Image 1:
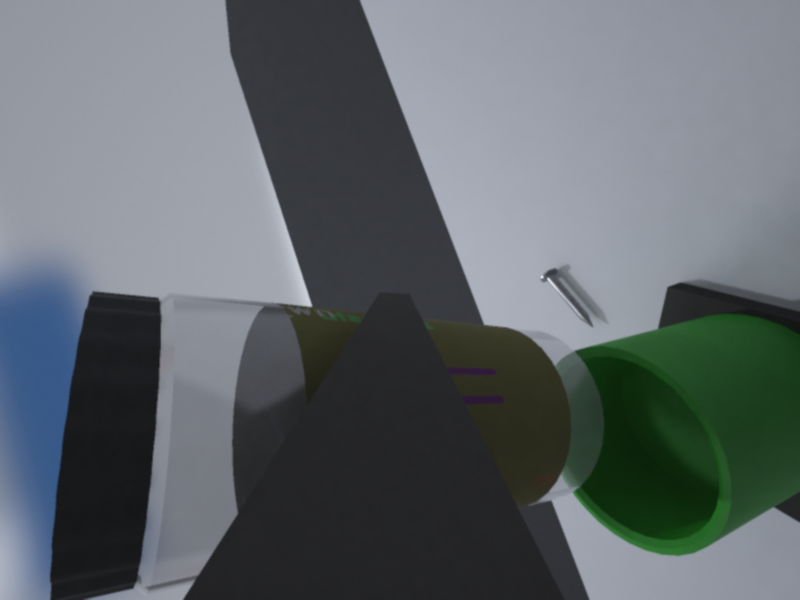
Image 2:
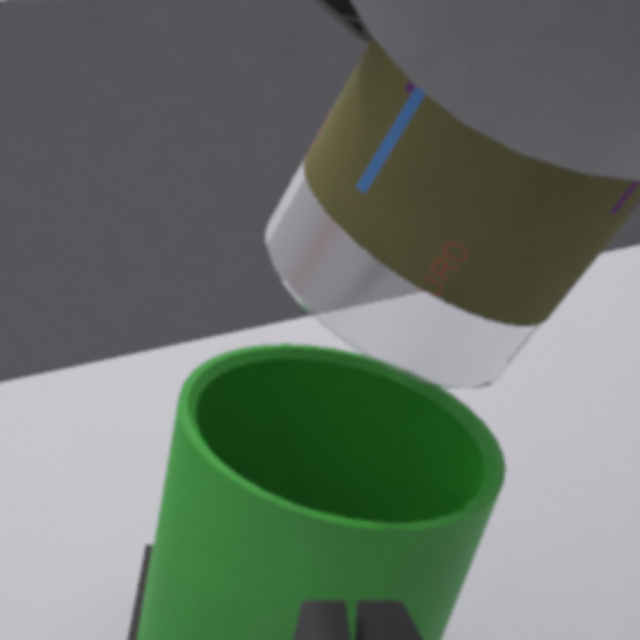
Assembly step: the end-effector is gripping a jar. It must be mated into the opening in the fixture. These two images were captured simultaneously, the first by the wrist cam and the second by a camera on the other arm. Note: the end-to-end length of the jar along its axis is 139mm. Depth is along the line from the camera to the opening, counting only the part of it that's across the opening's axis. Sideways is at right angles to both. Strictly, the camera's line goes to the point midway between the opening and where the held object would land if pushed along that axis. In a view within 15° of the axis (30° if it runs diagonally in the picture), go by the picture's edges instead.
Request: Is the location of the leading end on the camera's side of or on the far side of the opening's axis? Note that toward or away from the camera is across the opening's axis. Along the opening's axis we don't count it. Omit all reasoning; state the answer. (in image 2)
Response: far side
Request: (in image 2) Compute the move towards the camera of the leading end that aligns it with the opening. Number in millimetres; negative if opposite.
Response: +24
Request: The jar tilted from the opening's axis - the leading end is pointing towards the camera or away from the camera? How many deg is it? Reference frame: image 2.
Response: away, 1°
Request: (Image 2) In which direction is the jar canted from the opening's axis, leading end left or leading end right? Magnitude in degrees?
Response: left, 17°
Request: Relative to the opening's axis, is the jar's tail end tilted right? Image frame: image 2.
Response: yes
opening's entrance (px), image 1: (615, 445)
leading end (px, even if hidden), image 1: (527, 411)
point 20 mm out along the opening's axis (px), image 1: (574, 461)
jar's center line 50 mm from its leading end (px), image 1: (424, 416)
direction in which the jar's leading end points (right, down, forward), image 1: [0.84, 0.09, 0.53]
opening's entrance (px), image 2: (343, 424)
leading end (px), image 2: (384, 300)
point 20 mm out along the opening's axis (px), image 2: (365, 344)
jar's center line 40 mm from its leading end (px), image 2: (486, 148)
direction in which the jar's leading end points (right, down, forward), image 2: [-0.45, 0.69, 0.57]
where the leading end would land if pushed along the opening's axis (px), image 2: (363, 376)
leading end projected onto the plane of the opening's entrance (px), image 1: (567, 399)
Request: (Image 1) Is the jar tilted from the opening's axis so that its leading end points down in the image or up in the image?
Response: down
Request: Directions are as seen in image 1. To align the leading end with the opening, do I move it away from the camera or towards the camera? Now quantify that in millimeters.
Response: towards, 12 mm
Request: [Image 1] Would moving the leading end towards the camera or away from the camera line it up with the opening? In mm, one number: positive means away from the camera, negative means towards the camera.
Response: -12
